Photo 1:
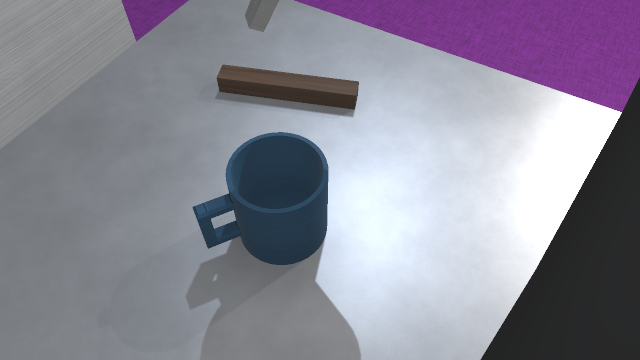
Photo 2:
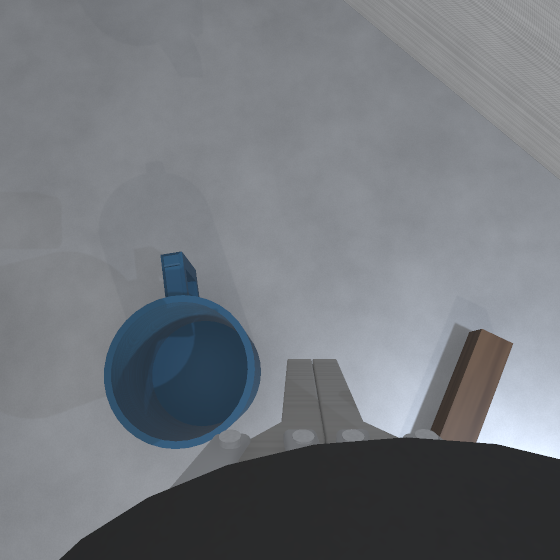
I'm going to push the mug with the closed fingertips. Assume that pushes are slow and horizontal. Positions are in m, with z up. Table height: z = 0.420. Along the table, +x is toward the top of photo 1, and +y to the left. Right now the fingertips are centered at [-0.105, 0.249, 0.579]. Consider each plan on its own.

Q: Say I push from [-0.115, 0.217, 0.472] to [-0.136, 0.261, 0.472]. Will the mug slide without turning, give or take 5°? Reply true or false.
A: false

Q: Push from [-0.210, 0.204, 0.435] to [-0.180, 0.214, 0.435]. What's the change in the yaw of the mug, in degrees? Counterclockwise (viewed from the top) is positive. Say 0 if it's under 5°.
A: 16

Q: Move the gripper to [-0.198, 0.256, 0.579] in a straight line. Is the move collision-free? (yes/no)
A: yes
